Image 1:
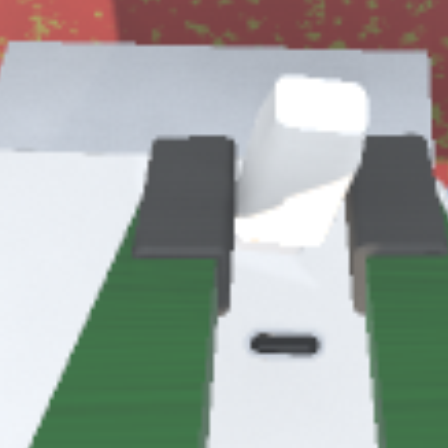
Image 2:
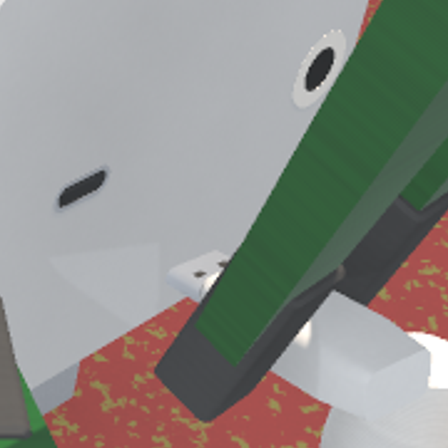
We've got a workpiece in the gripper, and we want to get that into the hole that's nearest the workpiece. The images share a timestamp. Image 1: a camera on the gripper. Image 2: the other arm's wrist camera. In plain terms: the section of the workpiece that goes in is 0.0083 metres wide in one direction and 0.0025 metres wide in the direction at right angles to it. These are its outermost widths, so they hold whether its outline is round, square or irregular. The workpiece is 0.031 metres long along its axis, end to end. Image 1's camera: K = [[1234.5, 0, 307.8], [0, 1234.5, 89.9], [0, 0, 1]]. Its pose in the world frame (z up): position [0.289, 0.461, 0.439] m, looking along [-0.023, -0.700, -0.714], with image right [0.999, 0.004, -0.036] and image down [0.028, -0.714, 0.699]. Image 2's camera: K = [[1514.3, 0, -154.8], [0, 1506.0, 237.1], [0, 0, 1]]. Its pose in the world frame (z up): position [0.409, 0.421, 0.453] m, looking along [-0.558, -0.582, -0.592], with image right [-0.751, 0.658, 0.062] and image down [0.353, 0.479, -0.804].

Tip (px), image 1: [268, 244]
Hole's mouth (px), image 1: [284, 344]
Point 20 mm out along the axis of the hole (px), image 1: [283, 244]
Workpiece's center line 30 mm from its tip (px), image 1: [319, 109]
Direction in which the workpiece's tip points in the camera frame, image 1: [-0.19, 0.54, 0.82]
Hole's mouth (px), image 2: [82, 188]
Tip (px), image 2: [192, 267]
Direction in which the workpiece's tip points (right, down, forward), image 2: [-0.50, -0.37, 0.79]
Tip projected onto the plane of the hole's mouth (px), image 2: [88, 203]
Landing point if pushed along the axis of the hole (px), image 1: [270, 323]
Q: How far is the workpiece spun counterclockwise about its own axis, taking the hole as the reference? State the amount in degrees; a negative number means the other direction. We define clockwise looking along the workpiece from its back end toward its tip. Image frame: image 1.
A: 3
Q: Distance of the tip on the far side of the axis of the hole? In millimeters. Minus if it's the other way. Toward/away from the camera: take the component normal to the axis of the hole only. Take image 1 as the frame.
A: 3.2
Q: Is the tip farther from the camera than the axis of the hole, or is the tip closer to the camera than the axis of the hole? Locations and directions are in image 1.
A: Farther
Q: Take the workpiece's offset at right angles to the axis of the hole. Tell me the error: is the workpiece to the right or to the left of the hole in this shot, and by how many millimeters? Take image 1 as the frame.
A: To the left, 1.7 millimeters
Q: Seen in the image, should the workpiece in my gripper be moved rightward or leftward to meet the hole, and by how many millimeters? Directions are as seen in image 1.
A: Rightward, 1.7 mm
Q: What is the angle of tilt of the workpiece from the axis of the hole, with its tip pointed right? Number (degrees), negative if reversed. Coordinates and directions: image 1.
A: -11
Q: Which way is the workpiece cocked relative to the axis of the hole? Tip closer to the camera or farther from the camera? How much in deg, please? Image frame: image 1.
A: Farther, 12°
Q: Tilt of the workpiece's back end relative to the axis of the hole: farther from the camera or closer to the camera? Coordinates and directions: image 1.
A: Closer
